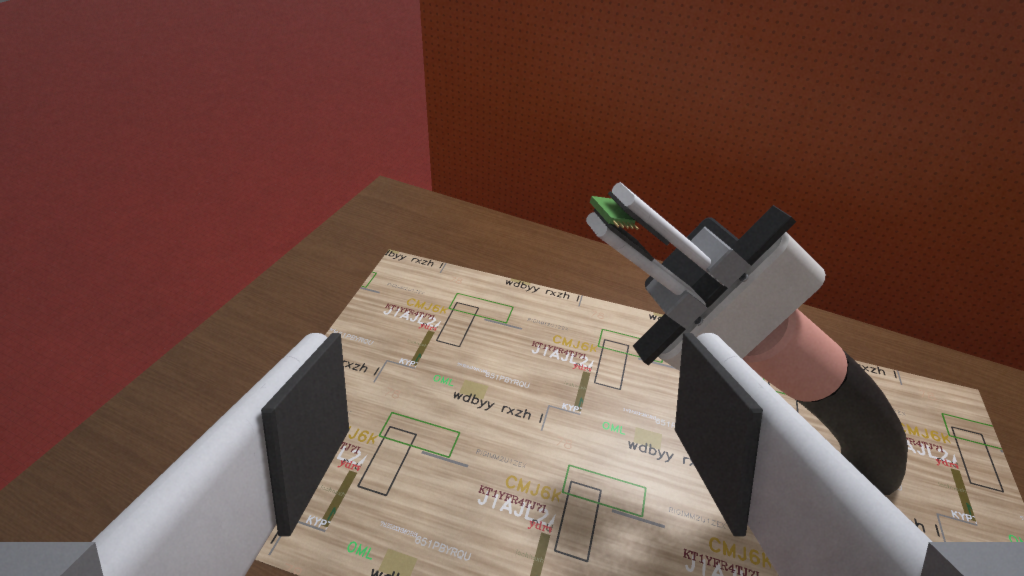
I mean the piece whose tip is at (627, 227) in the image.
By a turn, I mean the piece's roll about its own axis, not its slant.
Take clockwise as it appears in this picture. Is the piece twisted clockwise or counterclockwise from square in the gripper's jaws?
counterclockwise
